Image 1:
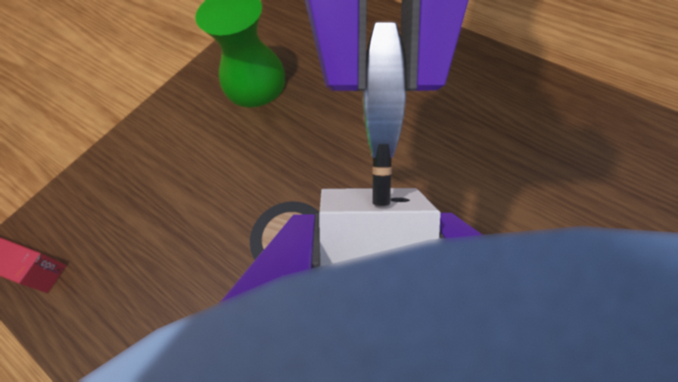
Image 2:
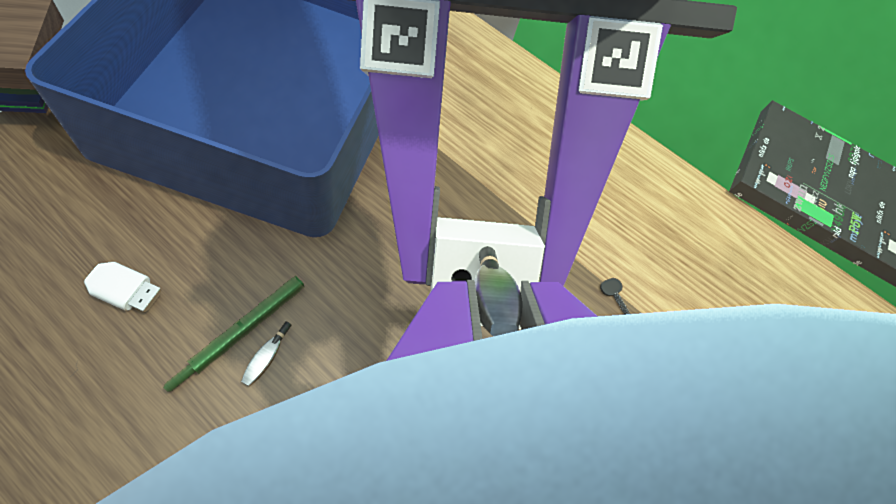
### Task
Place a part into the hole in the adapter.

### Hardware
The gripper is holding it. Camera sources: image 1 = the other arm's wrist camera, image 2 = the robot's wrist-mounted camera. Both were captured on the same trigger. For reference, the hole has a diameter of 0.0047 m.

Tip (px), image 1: (381, 203)
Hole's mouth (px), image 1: (399, 199)
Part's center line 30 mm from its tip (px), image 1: (384, 64)
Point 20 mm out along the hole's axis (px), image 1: (402, 116)
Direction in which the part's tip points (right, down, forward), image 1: [0.00, 0.97, 0.22]
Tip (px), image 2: (487, 253)
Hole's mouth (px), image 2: (461, 278)
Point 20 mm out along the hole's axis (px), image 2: (464, 316)
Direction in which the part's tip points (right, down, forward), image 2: [-0.01, -0.35, 0.94]
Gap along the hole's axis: 1.0 mm
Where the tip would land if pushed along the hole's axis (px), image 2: (486, 252)
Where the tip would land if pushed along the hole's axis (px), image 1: (381, 208)

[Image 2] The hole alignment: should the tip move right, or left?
Left

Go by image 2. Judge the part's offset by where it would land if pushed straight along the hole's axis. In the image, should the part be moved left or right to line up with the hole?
Left

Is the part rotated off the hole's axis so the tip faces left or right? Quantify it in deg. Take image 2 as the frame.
0°

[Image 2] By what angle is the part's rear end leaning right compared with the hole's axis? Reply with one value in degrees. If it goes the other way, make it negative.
0

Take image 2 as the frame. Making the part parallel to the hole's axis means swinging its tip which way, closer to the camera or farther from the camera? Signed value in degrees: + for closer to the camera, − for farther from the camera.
0

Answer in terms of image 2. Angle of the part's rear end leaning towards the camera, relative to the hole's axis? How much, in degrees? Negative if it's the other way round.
0

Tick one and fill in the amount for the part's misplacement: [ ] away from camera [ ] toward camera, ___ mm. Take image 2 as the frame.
Toward camera, 5.9 mm

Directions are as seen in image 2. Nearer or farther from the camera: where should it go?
farther

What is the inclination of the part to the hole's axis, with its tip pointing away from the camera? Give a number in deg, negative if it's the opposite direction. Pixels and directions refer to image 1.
0
